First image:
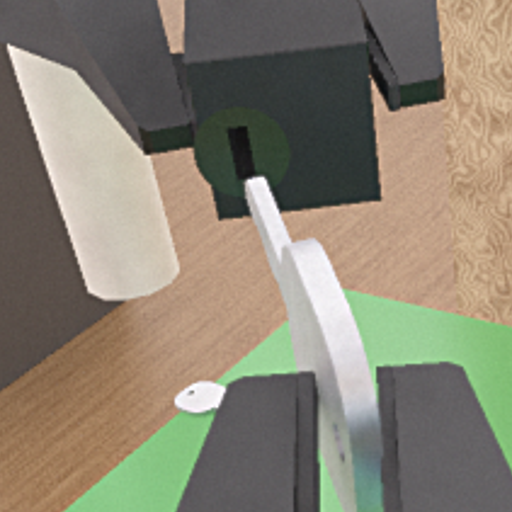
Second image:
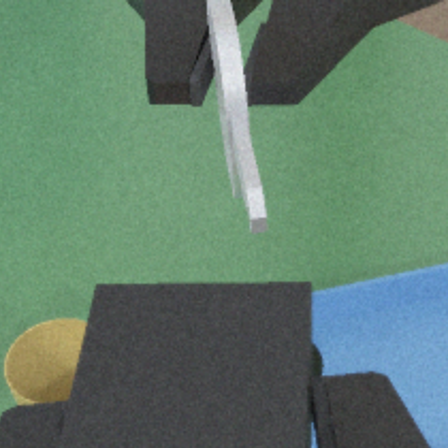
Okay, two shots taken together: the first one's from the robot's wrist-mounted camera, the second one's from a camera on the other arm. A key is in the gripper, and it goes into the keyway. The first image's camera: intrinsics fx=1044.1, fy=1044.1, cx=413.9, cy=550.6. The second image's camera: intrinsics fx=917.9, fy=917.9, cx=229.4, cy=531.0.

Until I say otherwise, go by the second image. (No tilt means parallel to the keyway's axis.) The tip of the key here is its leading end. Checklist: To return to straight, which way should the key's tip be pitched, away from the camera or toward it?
The tip should be pitched 6° away from the camera.
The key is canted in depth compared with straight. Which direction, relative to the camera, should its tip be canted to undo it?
Away from the camera
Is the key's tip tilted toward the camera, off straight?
Yes.
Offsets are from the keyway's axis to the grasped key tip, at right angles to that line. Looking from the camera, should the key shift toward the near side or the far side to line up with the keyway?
Far side
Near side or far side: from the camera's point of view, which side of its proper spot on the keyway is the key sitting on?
Near side
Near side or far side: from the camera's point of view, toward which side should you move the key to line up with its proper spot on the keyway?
Far side
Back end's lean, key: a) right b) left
b
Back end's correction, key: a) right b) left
a
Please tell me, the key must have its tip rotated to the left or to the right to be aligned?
To the left.
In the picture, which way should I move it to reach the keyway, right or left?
right
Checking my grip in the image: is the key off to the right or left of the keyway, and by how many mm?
Left, 2.5 mm
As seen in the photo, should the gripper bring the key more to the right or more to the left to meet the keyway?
It should bring it more to the right.
